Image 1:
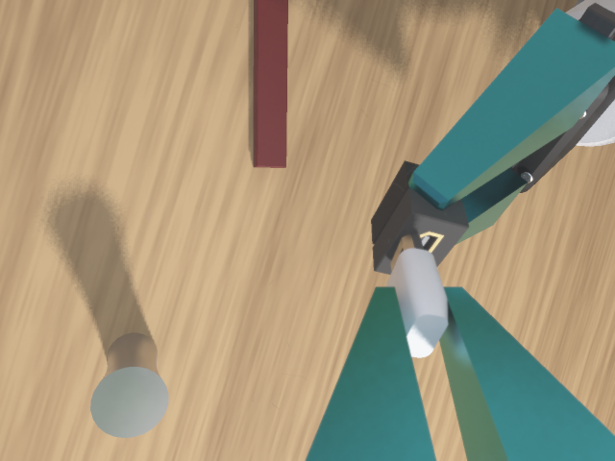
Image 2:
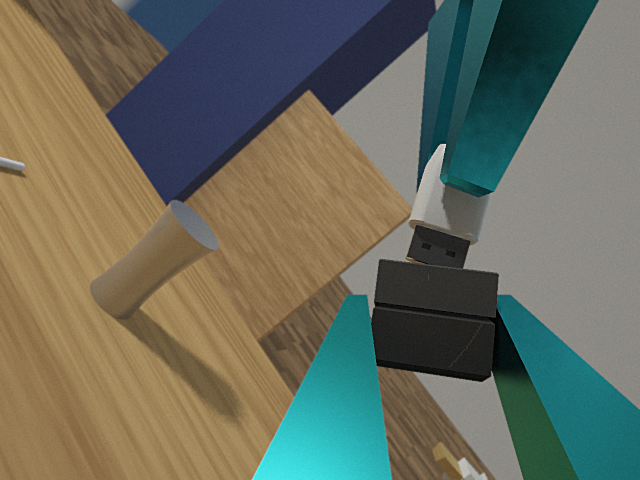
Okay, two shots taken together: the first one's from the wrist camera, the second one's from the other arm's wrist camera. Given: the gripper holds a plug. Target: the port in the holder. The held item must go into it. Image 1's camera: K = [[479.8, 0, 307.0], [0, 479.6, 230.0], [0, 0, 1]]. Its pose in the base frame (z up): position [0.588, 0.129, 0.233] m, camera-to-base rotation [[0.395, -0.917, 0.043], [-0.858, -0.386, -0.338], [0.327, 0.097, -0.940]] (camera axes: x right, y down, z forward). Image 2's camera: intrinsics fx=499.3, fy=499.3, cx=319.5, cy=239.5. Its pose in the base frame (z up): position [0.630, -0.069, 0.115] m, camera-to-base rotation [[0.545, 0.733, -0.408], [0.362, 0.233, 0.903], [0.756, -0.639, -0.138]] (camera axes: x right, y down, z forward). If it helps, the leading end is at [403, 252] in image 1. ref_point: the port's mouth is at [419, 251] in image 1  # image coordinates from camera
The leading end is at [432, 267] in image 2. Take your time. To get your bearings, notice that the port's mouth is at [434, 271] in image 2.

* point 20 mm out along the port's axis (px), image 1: [427, 309]
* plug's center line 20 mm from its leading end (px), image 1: [415, 302]
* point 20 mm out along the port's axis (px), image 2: [442, 192]
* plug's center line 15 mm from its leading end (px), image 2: [448, 212]
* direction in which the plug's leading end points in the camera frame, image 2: [-0.31, 0.93, -0.17]
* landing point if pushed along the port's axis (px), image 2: [431, 273]
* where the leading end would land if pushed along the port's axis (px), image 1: [402, 247]

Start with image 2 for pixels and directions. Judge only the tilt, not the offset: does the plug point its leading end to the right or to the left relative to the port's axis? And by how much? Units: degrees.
10° left

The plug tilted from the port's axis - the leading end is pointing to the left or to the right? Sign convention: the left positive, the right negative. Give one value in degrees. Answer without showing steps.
+10

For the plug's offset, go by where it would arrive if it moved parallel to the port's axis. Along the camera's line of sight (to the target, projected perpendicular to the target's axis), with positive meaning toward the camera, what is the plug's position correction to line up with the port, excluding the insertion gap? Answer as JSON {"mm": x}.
{"mm": 4.9}

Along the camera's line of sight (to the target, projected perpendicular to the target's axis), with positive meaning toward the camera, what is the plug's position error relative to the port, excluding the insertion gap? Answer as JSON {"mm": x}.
{"mm": -4.9}

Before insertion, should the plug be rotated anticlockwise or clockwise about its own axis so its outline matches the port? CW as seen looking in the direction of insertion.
clockwise

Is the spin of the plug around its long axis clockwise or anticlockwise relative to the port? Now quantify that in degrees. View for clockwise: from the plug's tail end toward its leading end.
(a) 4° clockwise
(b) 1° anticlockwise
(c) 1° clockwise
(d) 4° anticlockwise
d
